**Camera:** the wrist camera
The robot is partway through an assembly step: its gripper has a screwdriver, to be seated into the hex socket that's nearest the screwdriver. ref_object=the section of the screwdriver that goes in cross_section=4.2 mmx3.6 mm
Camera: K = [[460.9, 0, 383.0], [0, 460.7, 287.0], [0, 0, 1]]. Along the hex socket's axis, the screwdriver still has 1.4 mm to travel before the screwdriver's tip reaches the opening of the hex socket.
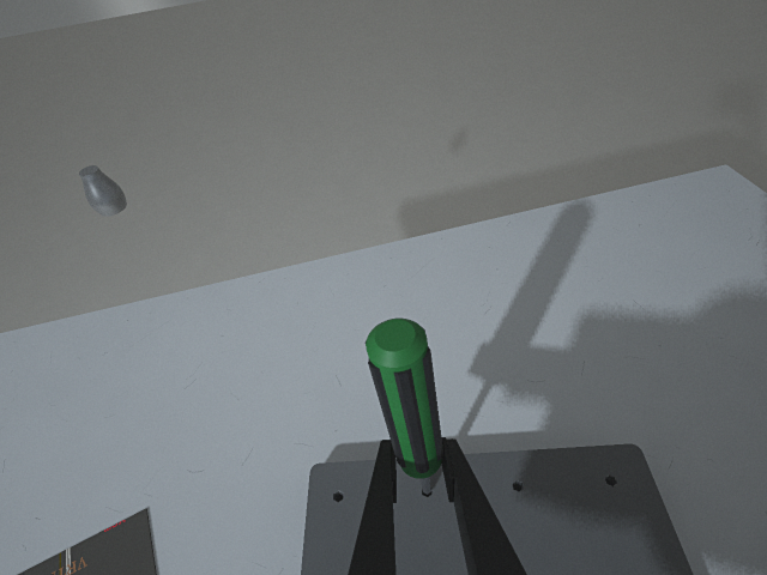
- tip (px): (427, 489)
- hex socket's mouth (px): (427, 491)
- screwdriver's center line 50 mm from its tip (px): (416, 437)
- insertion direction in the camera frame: [0.10, 0.68, 0.73]
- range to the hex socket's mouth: 22.4 cm
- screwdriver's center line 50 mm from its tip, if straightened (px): (422, 440)
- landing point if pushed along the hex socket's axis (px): (427, 490)
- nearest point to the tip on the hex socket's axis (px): (427, 490)
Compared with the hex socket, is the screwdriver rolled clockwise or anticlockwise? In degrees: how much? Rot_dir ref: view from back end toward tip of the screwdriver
Hard to tell from this view: somewhere between 25 degrees clockwise and 5 degrees anticlockwise. I'd look again from closer, or from another side.
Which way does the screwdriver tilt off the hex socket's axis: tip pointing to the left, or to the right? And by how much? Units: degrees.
right, 2 degrees
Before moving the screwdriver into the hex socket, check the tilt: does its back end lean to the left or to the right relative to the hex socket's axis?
left
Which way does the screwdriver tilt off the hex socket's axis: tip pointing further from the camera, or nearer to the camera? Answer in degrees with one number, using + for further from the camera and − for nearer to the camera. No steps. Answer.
-2
